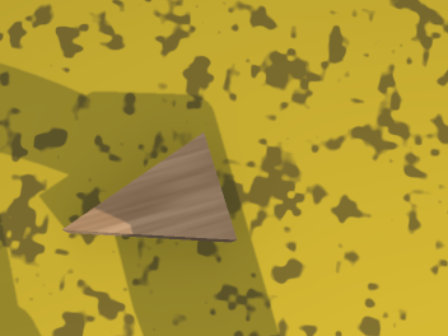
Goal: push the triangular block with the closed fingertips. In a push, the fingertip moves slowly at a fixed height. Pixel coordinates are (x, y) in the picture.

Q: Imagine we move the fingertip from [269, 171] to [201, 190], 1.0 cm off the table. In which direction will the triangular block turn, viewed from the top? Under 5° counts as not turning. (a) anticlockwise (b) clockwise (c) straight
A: c
